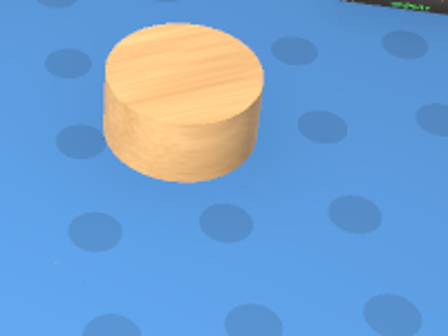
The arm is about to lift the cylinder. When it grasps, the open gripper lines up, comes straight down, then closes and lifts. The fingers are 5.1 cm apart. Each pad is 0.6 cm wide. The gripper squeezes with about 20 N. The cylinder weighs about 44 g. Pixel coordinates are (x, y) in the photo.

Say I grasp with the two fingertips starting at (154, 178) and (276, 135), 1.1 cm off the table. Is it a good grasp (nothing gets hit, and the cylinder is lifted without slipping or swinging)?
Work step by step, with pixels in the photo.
Way in: clear.
The fingers overlap it by 1.7 cm from their tips.
They only catch its edge, so the first finger pushes it aside.
Answer: No
